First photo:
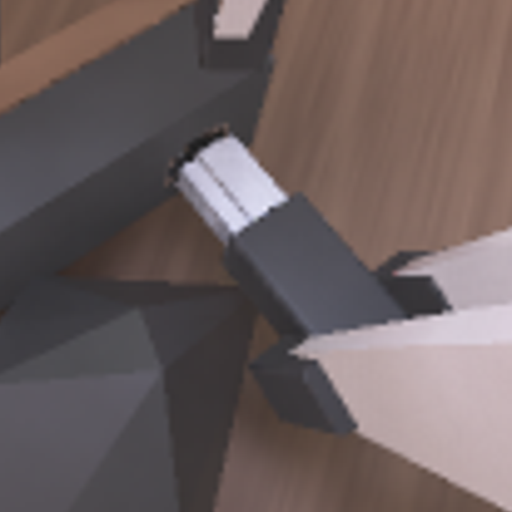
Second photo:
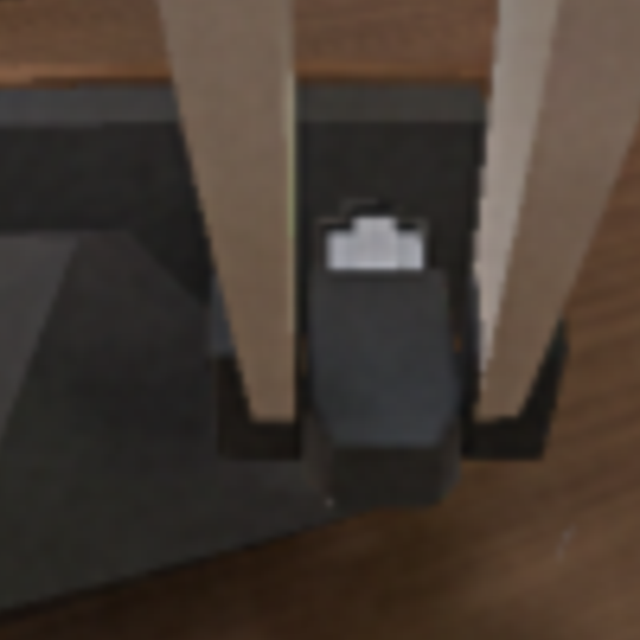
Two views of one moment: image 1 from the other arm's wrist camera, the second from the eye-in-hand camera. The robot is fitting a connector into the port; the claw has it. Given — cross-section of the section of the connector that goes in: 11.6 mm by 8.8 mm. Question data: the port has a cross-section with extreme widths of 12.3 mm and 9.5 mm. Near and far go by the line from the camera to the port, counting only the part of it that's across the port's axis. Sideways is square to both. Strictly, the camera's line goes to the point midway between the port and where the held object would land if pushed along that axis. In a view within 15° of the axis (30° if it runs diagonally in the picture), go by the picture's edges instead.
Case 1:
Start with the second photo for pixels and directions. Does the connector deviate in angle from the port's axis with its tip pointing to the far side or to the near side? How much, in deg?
near side, 3°

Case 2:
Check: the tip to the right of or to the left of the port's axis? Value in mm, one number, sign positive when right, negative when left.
0.3

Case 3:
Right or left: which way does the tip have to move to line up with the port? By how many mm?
left, 0.3 mm
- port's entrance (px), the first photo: (196, 153)
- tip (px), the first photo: (203, 159)
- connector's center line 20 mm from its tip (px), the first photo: (278, 248)
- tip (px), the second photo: (373, 254)
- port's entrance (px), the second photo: (370, 250)
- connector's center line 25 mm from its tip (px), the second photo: (378, 350)
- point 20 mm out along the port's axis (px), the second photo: (376, 314)
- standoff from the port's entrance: 1.7 mm
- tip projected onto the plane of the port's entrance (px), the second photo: (373, 249)
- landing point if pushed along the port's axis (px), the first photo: (197, 152)
